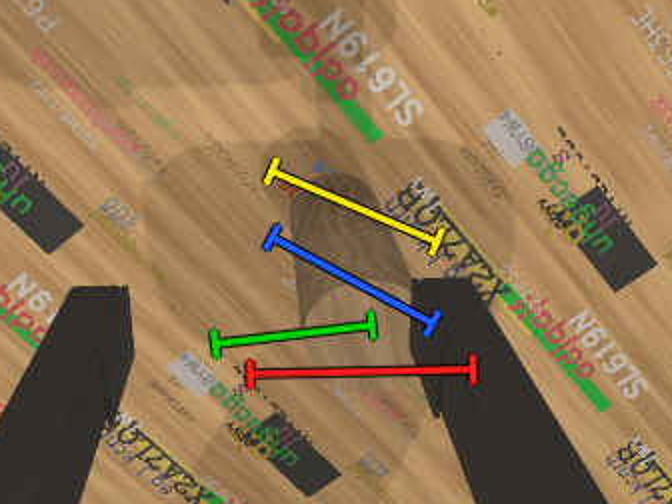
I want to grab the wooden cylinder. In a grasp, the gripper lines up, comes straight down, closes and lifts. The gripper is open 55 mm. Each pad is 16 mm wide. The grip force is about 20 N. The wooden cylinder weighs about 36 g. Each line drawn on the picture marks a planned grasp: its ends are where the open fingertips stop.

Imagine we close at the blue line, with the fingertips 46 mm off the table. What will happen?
It's held firmly, and lifts cleanly.
